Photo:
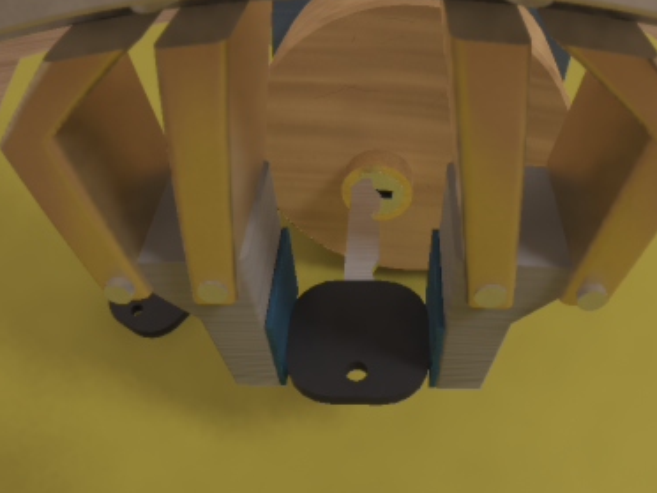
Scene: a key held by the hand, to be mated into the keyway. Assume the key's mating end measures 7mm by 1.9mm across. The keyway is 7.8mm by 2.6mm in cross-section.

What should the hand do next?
Swing the key's tail end 4° left and 3° to the near side, pivoting on its tip. Twist it 3° clockwise, as seen from its tail end. Shift the key 3 mm right and 5 mm to the far side. Then guide it straight in.

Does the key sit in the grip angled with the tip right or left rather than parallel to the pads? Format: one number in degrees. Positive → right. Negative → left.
0

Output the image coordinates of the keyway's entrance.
(376, 193)

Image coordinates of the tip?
(367, 181)

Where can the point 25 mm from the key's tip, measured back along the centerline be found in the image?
(362, 258)

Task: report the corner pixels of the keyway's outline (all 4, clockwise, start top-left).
(361, 187), (392, 190), (392, 199), (360, 196)

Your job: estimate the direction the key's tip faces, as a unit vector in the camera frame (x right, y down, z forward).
[0.01, -0.84, 0.54]

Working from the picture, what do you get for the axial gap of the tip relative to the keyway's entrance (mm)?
3 mm

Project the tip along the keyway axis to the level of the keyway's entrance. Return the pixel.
(368, 174)
